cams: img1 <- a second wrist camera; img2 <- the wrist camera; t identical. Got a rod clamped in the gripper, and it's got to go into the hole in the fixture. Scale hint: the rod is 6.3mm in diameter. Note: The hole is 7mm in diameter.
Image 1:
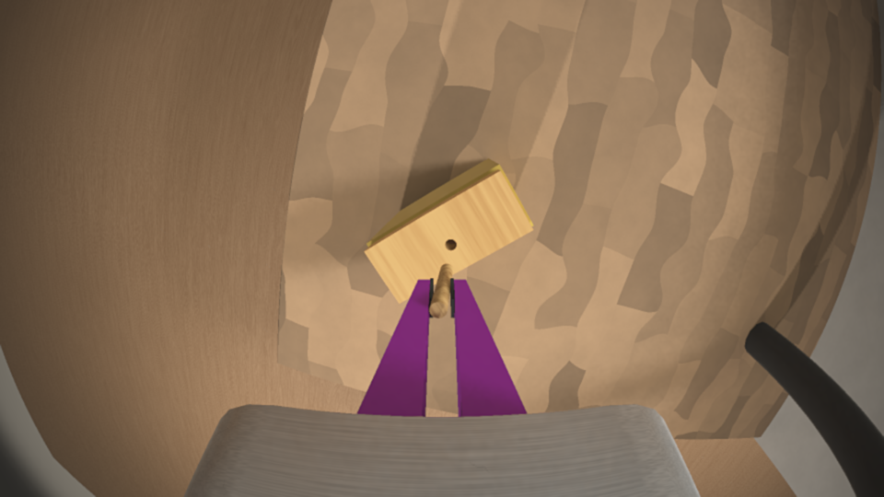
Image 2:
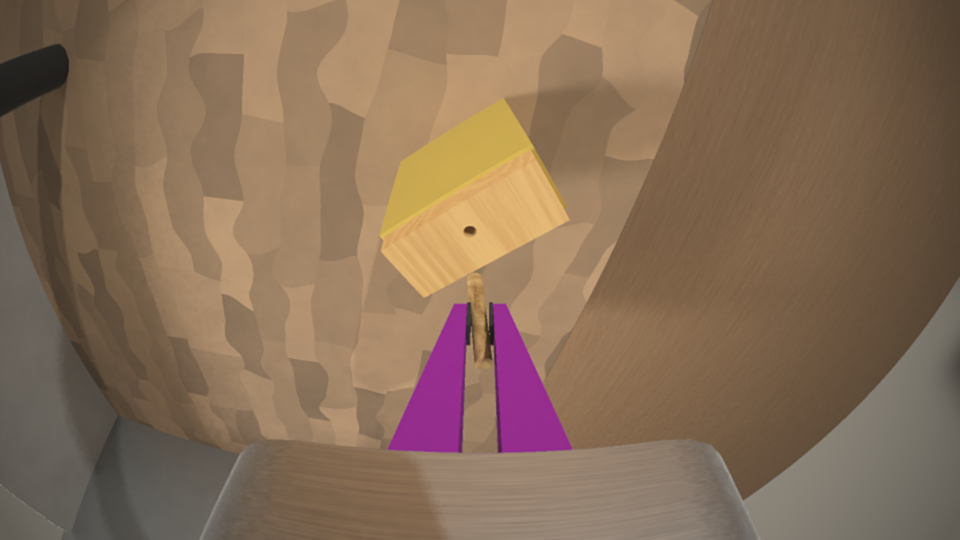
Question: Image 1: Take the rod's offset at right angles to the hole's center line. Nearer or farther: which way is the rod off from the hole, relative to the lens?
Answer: Farther
